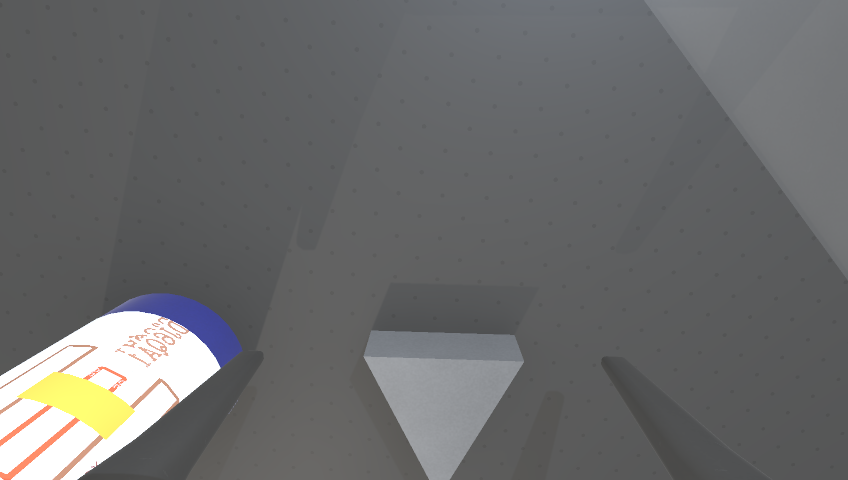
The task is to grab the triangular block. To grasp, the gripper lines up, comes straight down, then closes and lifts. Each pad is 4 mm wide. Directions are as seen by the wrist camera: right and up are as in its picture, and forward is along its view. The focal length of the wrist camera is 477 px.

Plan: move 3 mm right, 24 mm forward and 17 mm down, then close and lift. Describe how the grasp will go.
It's held firmly, and lifts cleanly.

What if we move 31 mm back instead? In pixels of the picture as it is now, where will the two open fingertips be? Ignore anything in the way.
(212, 393) and (659, 401)

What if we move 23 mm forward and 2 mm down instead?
(288, 346) and (573, 350)

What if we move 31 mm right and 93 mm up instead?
(379, 10) and (718, 11)

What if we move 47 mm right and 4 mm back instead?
(438, 359) and (789, 365)

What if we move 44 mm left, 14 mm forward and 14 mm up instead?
(129, 297) and (433, 301)

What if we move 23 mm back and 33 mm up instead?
(227, 231) and (641, 236)

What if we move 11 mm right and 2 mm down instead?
(305, 365) and (643, 370)
